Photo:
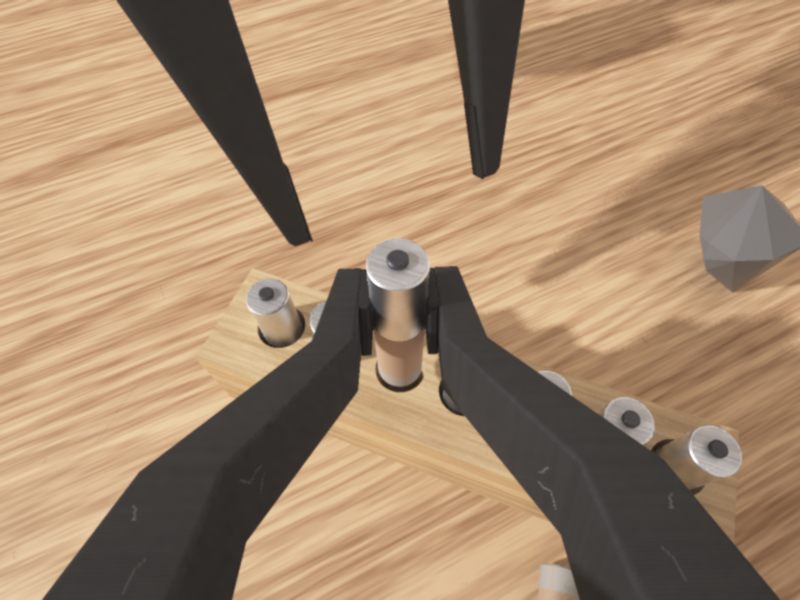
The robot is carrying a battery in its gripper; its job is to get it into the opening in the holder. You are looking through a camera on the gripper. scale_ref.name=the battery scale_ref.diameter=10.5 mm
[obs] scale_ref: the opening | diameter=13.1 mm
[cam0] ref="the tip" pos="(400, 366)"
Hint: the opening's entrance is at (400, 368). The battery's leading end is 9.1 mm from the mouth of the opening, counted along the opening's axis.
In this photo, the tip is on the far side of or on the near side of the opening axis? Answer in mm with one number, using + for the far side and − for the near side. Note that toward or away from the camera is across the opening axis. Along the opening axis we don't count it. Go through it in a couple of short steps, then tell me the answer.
Tip at (400, 366), opening at (400, 368)
Gap along the axis ≈ 9.1 mm
Pushed straight in, it lands at (400, 380)
Its miss has a component of 11.5 px to the near side
Scale that way ≈ 3.64 px/mm
Offset = 11.5 / 3.64 = 3.2 mm
Final answer: -3.2
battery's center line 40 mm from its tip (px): (398, 275)
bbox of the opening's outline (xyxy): [375, 345, 425, 392]
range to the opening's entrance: 13.0 cm
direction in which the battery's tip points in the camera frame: [0.01, 0.50, 0.86]
